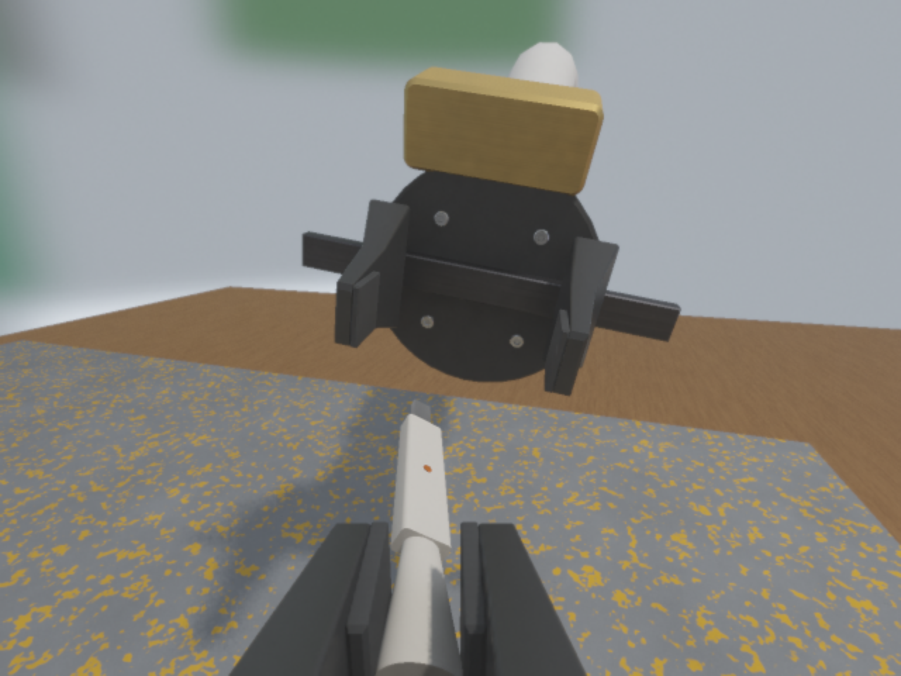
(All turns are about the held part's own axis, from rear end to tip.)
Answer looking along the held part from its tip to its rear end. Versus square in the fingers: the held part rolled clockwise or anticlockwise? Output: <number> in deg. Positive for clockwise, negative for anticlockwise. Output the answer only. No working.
-31
